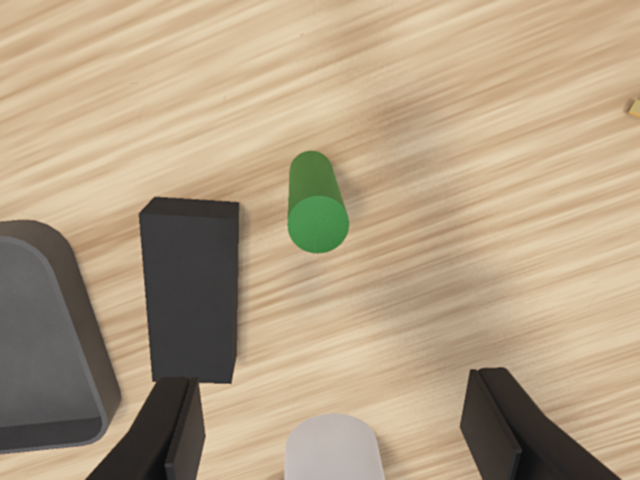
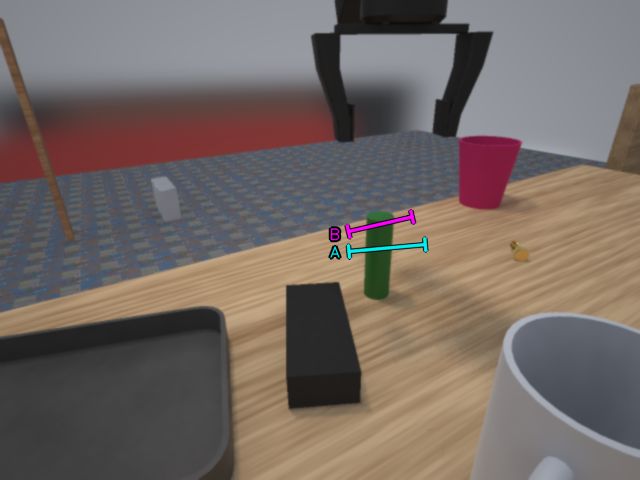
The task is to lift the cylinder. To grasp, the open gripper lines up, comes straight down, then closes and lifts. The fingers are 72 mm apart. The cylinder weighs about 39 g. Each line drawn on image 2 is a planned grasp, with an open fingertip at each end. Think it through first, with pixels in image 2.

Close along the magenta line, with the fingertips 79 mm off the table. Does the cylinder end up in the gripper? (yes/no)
Open fingertips: [348, 231] and [412, 216]
Way in: clear.
The fingers overlap it by 6 mm from their tips.
Width at the pads: 25 mm
Once gripped, the pads press on it head-on.
Weight: about 39 g
Center of mass: [378, 256], 3 mm horizontally from the middle of where it's gripped
The pads can hold that.
Answer: yes
